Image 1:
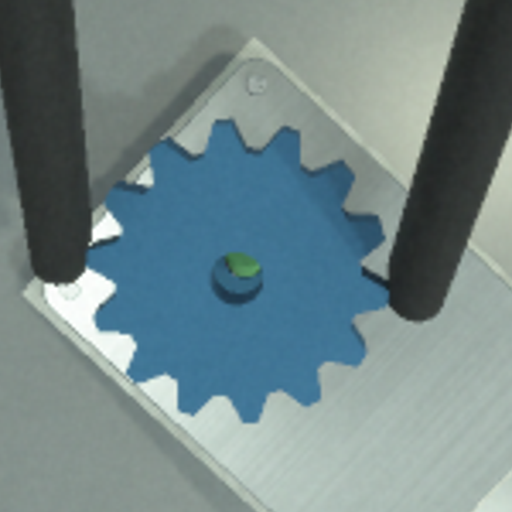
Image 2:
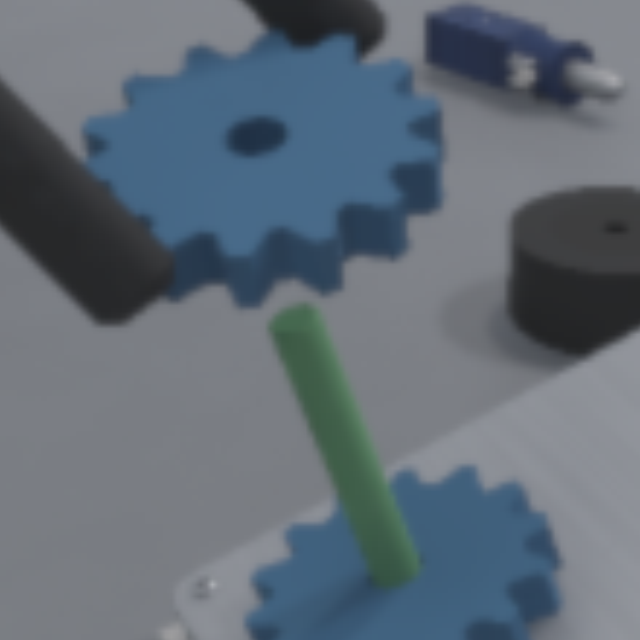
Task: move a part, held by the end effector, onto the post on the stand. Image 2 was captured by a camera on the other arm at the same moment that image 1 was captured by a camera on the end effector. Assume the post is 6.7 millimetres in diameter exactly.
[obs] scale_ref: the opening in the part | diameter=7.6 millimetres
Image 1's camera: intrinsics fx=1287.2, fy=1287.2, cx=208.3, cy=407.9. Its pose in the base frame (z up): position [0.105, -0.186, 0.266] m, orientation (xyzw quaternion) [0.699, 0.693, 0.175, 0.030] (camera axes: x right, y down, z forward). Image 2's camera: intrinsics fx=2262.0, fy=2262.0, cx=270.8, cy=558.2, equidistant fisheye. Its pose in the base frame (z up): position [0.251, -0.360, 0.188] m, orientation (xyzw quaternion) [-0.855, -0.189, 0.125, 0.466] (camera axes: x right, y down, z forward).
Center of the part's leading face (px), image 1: (239, 267)
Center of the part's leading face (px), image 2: (264, 188)
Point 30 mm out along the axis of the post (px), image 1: (244, 236)
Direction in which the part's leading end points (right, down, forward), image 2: [0.13, 0.67, 0.73]
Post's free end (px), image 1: (244, 247)
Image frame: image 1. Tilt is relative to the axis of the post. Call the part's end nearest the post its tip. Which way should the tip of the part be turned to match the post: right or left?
Left
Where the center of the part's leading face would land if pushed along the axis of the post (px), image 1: (239, 272)
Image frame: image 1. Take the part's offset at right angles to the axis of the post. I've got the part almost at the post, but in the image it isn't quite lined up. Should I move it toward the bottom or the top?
top
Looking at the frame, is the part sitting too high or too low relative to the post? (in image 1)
Too low
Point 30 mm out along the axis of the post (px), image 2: (208, 113)
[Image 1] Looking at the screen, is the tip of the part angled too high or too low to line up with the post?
Too high
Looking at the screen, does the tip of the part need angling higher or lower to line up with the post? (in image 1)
Lower
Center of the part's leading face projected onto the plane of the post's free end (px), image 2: (318, 321)
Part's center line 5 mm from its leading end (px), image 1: (237, 275)
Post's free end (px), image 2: (292, 318)
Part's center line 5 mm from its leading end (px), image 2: (259, 155)
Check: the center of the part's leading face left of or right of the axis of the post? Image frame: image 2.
Right
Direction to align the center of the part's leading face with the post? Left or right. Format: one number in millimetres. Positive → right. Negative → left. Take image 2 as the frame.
-2.7
